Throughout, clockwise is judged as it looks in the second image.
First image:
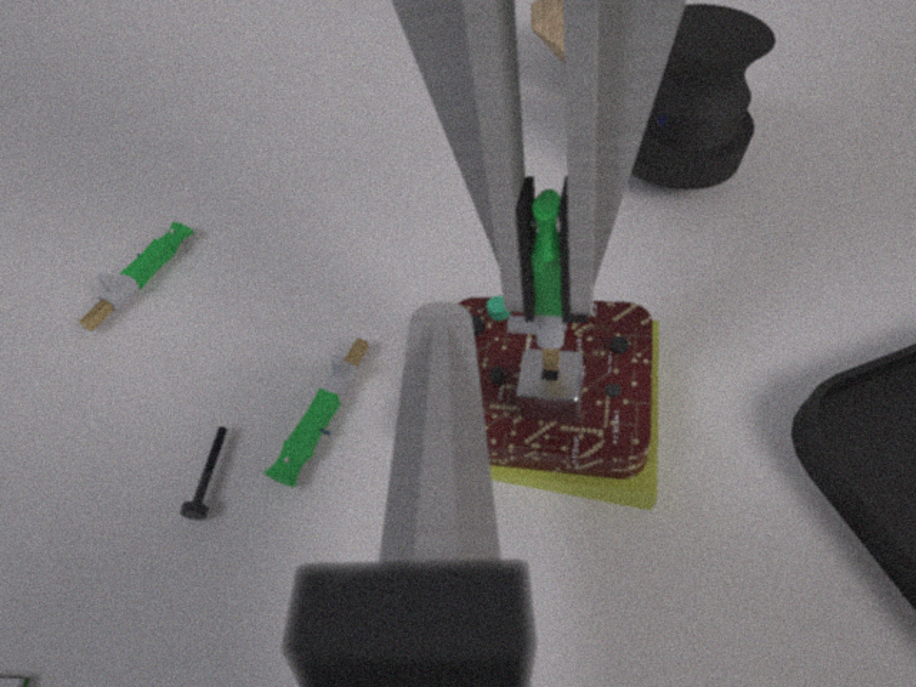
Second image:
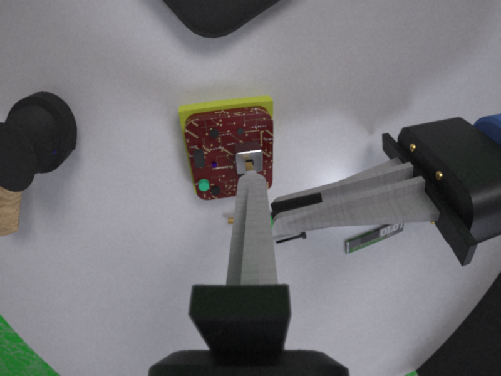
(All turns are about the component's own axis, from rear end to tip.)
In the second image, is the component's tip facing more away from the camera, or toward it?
away

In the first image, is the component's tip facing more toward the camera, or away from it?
away
